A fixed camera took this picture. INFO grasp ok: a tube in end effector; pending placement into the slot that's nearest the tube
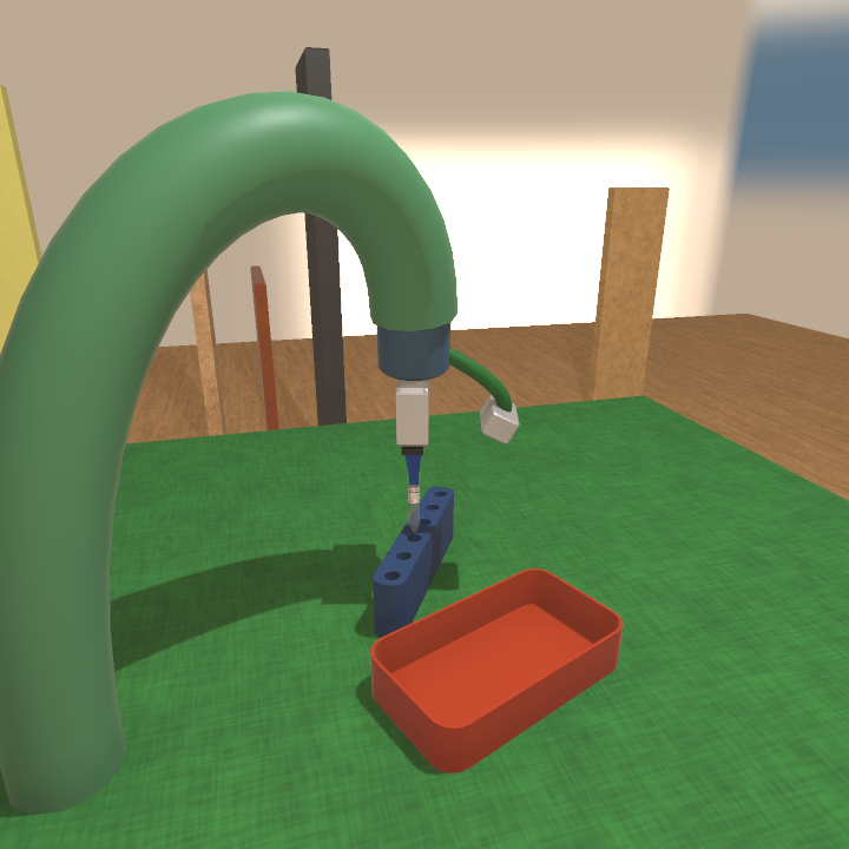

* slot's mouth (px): (414, 537)
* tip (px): (414, 532)
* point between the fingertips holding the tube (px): (414, 477)
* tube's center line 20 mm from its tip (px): (414, 512)
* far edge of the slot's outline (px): (414, 533)
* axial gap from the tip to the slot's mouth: 3.1 mm
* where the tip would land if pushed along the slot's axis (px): (414, 535)
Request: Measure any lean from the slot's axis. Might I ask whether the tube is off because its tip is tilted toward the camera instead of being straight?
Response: Yes
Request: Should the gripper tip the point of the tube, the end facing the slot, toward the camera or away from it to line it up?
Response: Away from it
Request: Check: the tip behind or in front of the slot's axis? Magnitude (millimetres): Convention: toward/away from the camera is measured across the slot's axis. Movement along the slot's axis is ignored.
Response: Unclear from this view: probably between 1.0 mm in front and 9.0 mm behind. A closer look or another angle would help.
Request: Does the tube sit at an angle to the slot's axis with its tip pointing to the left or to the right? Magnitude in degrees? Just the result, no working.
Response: 0 deg
